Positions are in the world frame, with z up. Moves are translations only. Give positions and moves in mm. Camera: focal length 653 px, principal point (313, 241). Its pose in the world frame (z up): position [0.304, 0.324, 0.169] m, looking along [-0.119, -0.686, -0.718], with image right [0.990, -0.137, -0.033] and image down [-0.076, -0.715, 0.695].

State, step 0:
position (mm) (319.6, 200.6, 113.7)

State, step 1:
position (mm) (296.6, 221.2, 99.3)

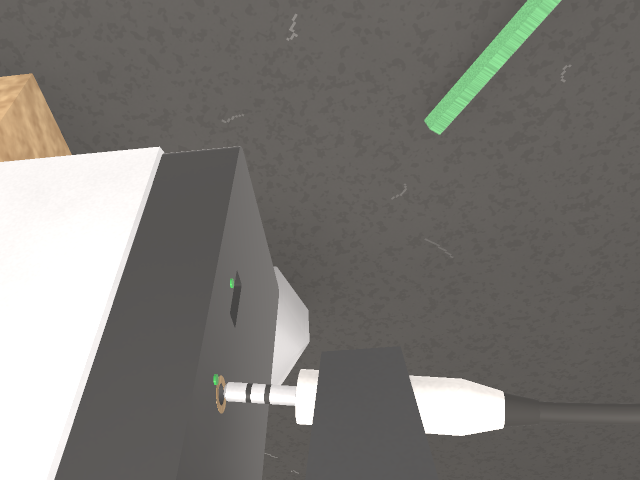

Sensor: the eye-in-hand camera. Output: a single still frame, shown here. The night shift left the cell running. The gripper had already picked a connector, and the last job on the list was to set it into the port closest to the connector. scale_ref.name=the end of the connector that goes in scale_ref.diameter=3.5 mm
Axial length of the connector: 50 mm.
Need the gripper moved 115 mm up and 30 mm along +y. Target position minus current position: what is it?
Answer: (0.0, 30.0, 115.0)
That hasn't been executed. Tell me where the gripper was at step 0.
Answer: (319.6, 200.6, 113.7)
